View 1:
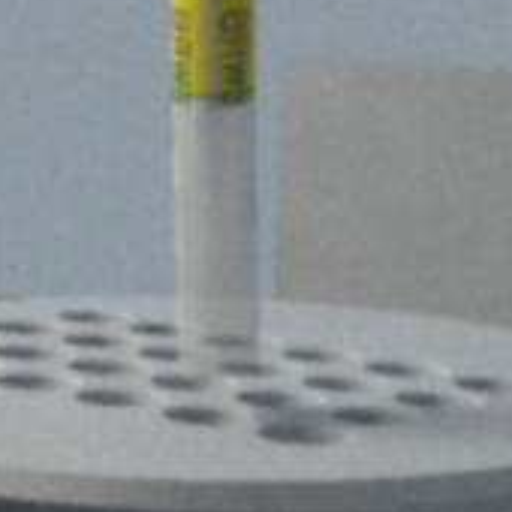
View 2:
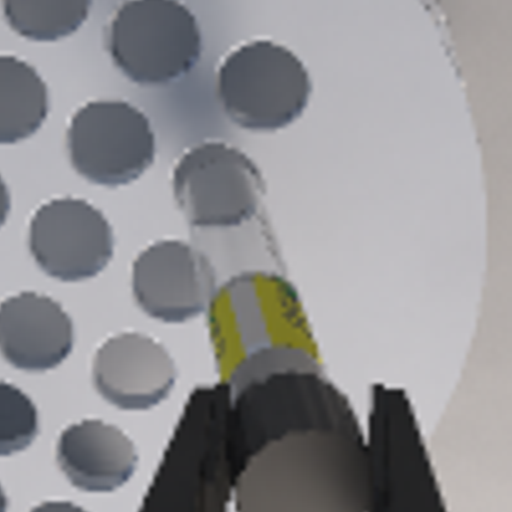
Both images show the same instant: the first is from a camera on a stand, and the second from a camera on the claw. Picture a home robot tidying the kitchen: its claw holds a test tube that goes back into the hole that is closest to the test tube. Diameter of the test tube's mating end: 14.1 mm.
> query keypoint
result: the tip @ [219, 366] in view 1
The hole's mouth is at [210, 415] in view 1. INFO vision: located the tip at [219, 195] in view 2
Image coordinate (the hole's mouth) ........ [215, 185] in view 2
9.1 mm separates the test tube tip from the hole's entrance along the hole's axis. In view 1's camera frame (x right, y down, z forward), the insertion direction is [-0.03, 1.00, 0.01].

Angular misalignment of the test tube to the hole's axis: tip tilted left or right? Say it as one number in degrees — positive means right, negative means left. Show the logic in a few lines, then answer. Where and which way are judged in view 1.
Tip at [219, 366]
50 mm back along its center line: [214, 89]
If it were straight, that would be at [229, 83]
The difference has a component of 14.3 px left
At about 5.74 px/mm, that's 14.3 / 5.74 = 2.5 mm
Its tail end leans asin(2.5 / 50) = 3° that way, so its tip points right
So: 3
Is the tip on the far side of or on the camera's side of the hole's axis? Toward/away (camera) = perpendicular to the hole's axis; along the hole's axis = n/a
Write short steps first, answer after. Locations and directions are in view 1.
View 1: tip at [219, 366], hole at [210, 415]
View 2: tip at [219, 195], hole at [215, 185]
Let g be the gap along the axis, d the offset away from view 1's camera, and s the offset to the right in view 1
s ≈ 1.2 mm
In view 1 it looks 8.5 mm out along the axis: 0.98 g + 0.21 d = 8.5
In view 2 it looks 1.1 mm across the axis (right is positive): -0.9 d - 0.44 s = 1.1
Solving: g = 9.1 mm, d = -1.8 mm
So: camera's side
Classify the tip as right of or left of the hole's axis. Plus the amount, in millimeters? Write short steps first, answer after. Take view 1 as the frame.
Tip at [219, 366], hole at [210, 415]
Gap along the axis ≈ 9.1 mm
Pushed straight in, it lands at [217, 417]
Its miss has a component of 6.5 px right
Scale that way ≈ 5.65 px/mm
Offset = 6.5 / 5.65 = 1.2 mm
So: 1.2 mm right
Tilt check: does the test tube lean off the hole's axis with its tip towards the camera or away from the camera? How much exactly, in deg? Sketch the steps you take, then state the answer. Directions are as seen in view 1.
If it were straight, the test tube would be seen about 79° from end-on
It's seen about 70° from end-on
Its tail end leans 79 - 70 = 9° towards the camera, so its tip points away from the camera
So: 9° away
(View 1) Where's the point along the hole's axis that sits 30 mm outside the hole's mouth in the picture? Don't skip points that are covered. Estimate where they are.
[216, 246]
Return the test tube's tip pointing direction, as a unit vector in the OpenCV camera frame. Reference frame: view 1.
[0.01, 0.98, 0.18]
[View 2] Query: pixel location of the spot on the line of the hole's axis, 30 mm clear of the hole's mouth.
[202, 250]
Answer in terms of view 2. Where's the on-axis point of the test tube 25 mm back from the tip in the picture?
[236, 251]
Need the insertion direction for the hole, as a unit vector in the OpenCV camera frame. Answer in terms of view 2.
[-0.01, -0.54, 0.84]
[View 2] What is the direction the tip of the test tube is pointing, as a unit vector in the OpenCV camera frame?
[-0.19, -0.54, 0.82]
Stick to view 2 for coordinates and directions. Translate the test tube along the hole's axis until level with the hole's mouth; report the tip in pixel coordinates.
[223, 177]
